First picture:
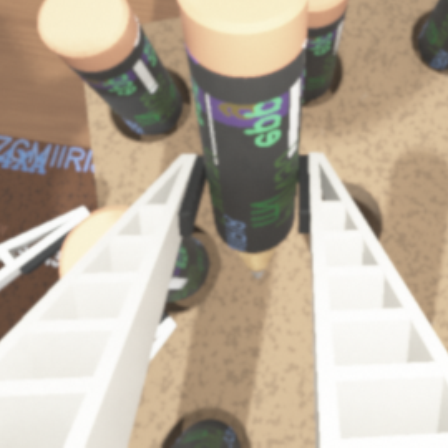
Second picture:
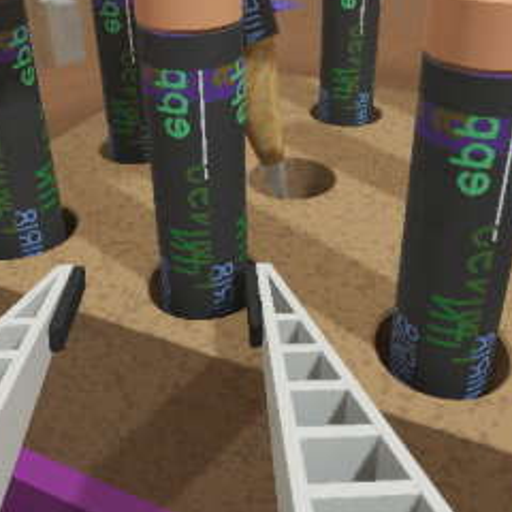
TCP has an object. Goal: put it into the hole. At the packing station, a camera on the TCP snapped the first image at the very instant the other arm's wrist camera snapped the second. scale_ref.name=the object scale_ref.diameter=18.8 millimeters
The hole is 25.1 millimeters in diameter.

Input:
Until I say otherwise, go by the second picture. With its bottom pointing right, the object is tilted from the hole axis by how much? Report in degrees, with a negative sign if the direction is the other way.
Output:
16
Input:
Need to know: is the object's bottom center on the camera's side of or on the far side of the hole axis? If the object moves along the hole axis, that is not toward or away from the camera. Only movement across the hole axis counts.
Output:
Camera's side
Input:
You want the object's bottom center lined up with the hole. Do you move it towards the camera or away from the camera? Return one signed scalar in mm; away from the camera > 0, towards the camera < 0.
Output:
28.9
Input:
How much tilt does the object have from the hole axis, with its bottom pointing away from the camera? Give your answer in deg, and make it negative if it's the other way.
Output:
-13
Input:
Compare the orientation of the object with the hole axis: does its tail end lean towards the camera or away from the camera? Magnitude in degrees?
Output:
13° away
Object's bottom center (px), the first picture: (258, 275)
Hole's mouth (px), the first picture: (342, 222)
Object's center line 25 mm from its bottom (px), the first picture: (256, 237)
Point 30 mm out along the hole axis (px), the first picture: (352, 211)
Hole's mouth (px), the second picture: (291, 175)
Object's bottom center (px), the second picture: (283, 199)
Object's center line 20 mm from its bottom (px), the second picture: (260, 119)
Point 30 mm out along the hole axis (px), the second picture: (293, 76)
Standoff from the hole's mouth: 9.5 mm
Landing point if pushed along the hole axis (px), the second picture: (283, 232)
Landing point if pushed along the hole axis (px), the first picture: (259, 275)
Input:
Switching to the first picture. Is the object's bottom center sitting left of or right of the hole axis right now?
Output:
Left
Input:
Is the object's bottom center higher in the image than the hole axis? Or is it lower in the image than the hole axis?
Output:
Lower
